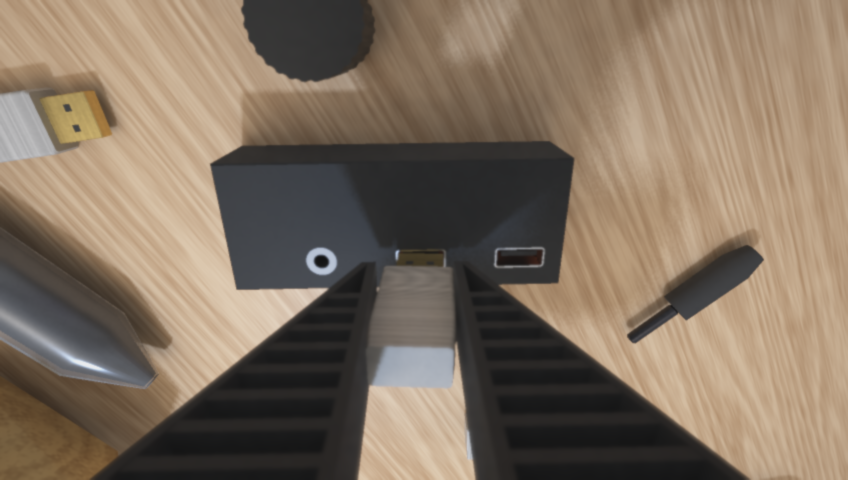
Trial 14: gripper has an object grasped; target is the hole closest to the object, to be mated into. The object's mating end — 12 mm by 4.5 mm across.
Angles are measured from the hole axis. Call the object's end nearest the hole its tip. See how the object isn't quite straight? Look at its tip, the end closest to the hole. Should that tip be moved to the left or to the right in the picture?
Left
